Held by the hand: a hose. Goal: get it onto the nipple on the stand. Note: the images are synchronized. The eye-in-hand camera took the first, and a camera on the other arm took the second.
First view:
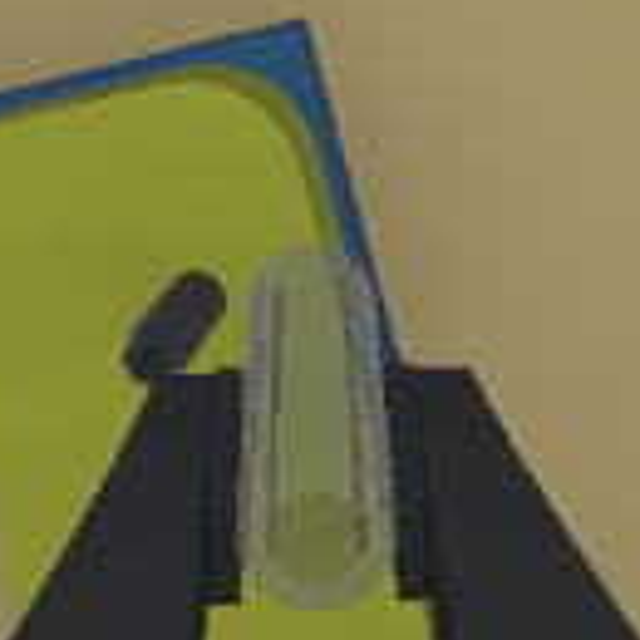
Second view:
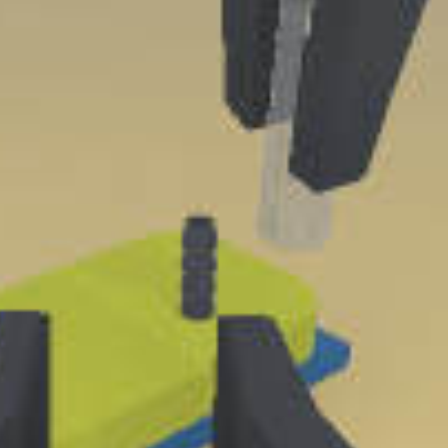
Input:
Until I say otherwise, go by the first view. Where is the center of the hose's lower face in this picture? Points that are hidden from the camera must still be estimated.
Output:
(311, 302)
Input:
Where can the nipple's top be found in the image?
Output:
(149, 361)
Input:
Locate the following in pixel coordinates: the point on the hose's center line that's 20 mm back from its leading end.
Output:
(314, 401)
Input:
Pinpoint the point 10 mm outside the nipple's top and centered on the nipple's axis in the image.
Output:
(119, 400)
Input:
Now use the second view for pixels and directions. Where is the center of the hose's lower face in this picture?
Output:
(292, 232)
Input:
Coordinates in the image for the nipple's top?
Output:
(200, 221)
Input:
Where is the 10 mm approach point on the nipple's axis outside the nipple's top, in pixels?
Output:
(201, 166)
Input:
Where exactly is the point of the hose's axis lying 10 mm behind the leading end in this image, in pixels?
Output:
(299, 180)
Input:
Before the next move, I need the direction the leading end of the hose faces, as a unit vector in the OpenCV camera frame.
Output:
[-0.04, 0.78, 0.63]
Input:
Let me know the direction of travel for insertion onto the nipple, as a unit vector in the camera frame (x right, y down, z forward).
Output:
[-0.02, 0.89, 0.45]
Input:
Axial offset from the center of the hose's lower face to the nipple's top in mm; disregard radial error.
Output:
3.6 mm
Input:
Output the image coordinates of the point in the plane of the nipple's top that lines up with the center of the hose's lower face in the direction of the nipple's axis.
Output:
(290, 252)
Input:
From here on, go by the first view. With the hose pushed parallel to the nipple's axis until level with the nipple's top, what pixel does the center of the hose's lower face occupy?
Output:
(319, 289)
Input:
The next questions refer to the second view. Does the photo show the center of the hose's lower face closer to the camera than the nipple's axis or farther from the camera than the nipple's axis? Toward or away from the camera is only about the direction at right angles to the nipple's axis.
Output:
closer
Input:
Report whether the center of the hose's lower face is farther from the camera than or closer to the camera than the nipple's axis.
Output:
closer
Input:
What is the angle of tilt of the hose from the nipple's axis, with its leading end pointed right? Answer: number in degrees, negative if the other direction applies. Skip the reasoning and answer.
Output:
-2
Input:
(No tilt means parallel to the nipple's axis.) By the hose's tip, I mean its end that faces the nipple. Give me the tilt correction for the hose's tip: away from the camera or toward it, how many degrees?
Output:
Toward the camera, 12°
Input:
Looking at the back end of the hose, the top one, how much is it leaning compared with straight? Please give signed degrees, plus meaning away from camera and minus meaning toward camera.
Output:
-12°
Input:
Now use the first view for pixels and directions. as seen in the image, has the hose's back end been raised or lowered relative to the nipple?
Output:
it's been lowered.
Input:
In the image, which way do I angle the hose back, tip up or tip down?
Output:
Tip down
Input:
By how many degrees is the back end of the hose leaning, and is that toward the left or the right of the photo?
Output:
11°, toward the right.
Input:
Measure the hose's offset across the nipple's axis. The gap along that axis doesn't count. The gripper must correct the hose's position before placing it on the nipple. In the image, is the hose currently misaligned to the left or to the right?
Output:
To the right
